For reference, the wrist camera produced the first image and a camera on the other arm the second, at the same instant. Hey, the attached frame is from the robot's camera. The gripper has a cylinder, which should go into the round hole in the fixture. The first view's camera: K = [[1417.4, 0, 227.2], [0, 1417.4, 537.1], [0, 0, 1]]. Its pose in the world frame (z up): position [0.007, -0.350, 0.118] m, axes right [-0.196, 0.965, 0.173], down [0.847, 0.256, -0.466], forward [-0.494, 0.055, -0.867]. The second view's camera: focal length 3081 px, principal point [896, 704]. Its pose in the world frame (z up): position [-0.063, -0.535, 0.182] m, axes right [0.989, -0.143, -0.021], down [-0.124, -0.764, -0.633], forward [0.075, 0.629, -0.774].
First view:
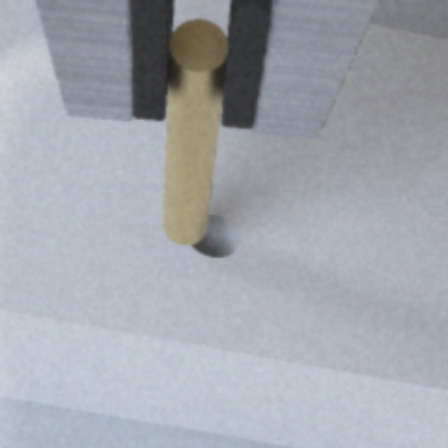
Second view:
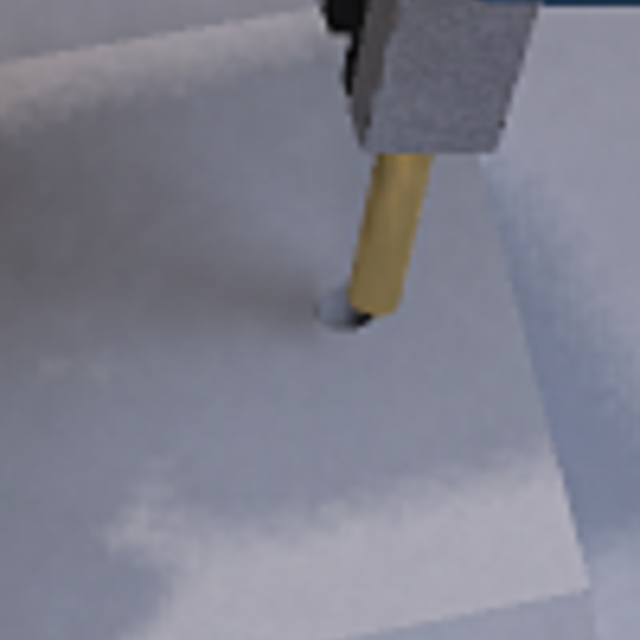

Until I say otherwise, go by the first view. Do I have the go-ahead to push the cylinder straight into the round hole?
Not yet. Tilt the cylinder's upper end 3° to the right and 17° further from the camera, pivoting on its tip. Move the cylinder 2.9 mm to the right and 2.4 mm further from the camera. Then push it straight in.
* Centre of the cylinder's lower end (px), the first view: [185, 223]
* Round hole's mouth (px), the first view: [213, 235]
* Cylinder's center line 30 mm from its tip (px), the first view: [199, 47]
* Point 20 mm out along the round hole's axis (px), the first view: [253, 79]
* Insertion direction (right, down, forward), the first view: [-0.17, 0.47, 0.87]
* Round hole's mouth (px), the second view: [347, 307]
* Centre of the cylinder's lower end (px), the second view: [373, 296]
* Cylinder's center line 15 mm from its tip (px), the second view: [404, 154]
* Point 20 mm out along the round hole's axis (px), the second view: [304, 110]
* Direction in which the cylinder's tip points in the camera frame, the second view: [-0.28, 0.60, 0.75]
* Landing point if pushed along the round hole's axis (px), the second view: [380, 328]
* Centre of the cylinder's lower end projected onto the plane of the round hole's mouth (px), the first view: [180, 247]
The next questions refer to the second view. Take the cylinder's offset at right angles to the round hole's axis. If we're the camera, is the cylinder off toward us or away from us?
toward us
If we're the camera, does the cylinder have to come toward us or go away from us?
away from us
